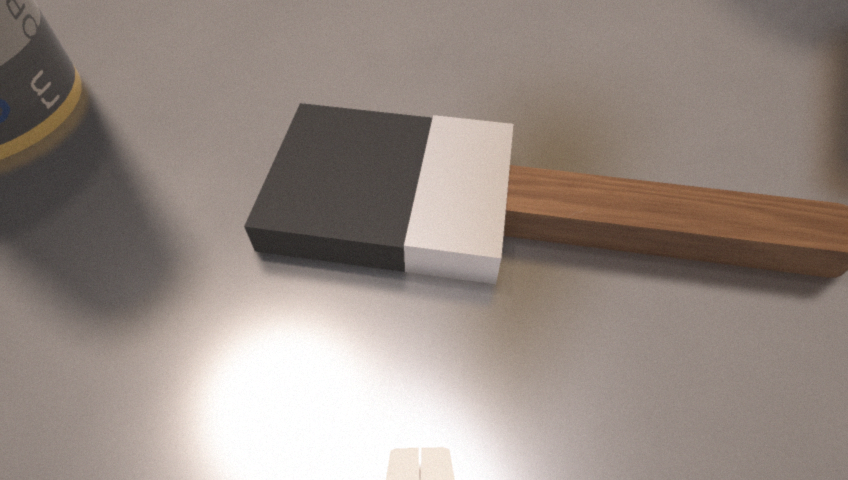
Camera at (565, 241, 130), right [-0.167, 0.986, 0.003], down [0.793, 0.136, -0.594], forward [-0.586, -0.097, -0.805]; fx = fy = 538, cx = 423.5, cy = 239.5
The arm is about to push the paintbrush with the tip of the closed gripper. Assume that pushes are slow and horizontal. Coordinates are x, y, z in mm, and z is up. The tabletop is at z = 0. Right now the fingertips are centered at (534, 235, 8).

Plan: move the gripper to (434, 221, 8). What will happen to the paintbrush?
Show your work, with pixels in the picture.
The push goes from (419, 453) to (427, 133).
In the picture, it goes mostly up.
The center of mass is at (490, 197). Projected to the push's height, it's at (491, 193).
The push's line passes left of the center of mass.
Pushing up, left of the center of mass, turns it clockwise.
Answer: It slides, and turns clockwise by about 30° (seen from above).

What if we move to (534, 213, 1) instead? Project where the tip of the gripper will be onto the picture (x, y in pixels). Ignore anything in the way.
(322, 446)
